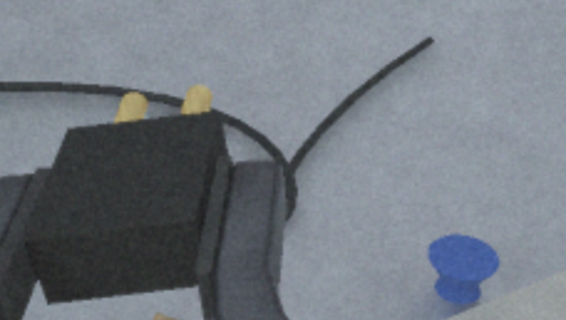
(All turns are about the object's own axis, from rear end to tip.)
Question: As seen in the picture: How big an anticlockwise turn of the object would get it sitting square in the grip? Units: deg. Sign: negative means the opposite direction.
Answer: -4.3
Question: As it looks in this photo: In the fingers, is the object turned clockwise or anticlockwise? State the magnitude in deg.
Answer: 4.3 deg anticlockwise
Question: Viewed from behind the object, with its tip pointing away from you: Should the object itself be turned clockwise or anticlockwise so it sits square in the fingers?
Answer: Clockwise
